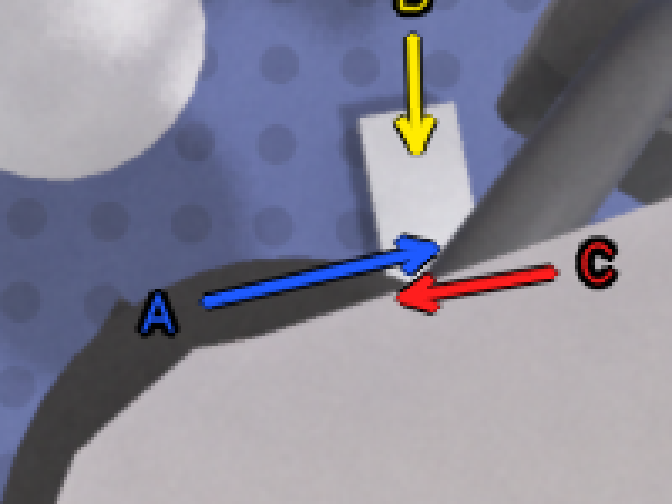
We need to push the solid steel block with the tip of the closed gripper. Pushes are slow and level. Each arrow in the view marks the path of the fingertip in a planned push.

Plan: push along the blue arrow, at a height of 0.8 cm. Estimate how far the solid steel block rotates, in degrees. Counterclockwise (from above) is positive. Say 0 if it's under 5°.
49
